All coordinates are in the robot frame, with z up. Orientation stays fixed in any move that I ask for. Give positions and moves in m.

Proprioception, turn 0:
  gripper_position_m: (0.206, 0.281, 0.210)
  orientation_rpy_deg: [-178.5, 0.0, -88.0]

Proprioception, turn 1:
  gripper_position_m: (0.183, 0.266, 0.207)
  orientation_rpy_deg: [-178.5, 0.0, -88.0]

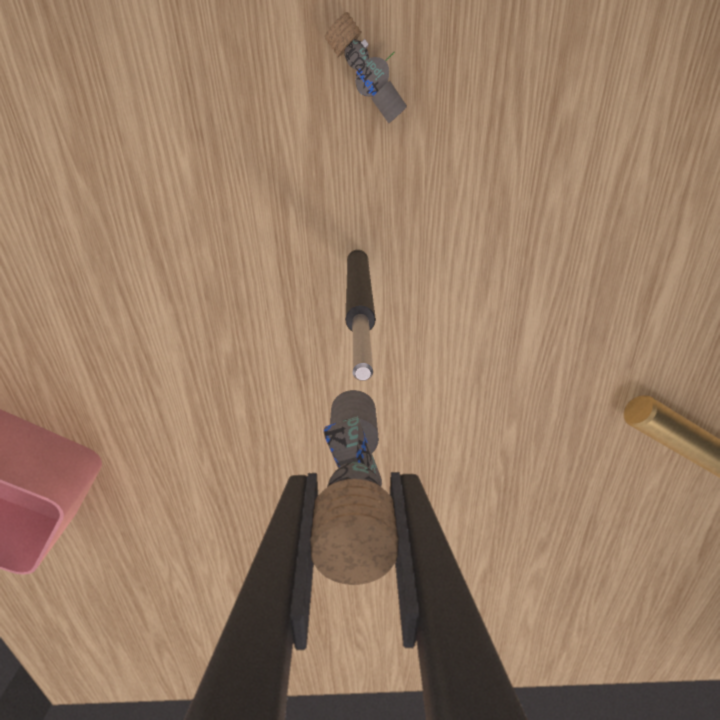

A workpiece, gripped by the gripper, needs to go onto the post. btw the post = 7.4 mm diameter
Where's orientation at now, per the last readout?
[-178.5, 0.0, -88.0]
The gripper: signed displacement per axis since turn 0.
(-0.023, -0.015, -0.003)
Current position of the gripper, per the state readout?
(0.183, 0.266, 0.207)
